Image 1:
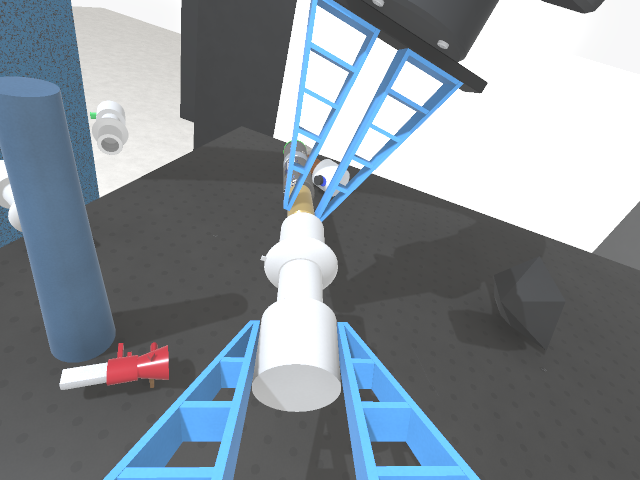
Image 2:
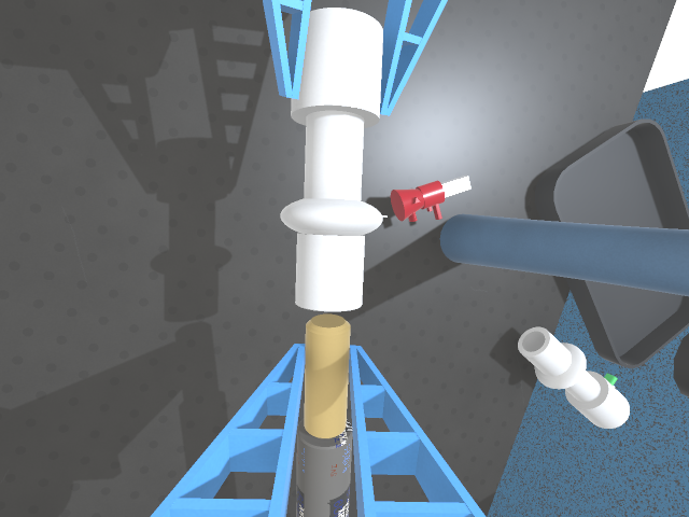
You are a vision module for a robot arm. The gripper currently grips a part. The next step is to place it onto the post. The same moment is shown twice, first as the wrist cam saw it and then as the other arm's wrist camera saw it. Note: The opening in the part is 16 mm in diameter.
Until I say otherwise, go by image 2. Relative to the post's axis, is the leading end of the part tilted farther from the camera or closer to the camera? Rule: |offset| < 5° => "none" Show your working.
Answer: If it were straight, the part would be seen about 69° from end-on
It's seen about 77° from end-on
Its back end leans 77 - 69 = 8° farther from the camera, so its leading end points closer to the camera
Answer: closer
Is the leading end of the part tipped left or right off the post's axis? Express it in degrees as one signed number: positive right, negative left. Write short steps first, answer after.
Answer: Leading end at [328, 303]
50 mm back along its center line: [333, 156]
If it were straight, that would be at [333, 154]
The difference has a component of 0.9 px right
At about 3.07 px/mm, that's 0.9 / 3.07 = 0.3 mm
Its back end leans asin(0.3 / 50) = 0° that way
Answer: 0
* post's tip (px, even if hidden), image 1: [302, 224]
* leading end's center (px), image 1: [302, 229]
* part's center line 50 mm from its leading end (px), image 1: [299, 299]
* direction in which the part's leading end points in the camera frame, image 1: [-0.01, -0.59, 0.80]
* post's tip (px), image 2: [328, 320]
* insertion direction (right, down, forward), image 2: [-0.04, 0.98, 0.22]
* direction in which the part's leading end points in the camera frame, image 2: [-0.04, 1.00, 0.08]
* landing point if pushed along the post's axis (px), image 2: [328, 320]
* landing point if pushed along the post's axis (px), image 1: [302, 224]
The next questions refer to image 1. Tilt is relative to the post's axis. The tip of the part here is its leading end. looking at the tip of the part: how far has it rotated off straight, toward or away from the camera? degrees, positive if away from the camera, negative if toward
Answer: -7°
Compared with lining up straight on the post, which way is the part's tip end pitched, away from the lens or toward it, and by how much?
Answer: Toward the lens, 7°
